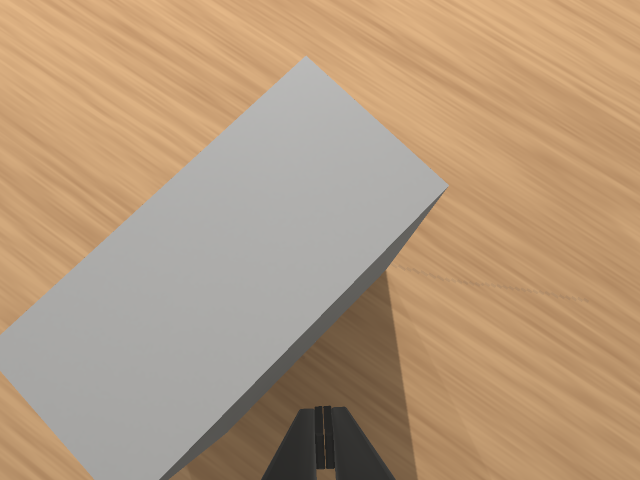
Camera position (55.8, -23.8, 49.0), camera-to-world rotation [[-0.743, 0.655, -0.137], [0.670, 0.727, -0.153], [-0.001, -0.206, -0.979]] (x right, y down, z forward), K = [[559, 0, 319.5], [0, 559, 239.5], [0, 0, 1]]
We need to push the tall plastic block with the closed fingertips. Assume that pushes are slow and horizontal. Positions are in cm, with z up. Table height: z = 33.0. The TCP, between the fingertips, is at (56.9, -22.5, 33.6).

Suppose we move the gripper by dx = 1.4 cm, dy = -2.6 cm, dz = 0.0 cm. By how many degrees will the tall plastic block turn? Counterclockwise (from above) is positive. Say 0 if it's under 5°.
-24

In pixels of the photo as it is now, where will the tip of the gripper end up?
(219, 384)

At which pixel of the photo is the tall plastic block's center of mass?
(255, 296)

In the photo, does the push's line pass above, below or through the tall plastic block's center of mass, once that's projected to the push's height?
Below it
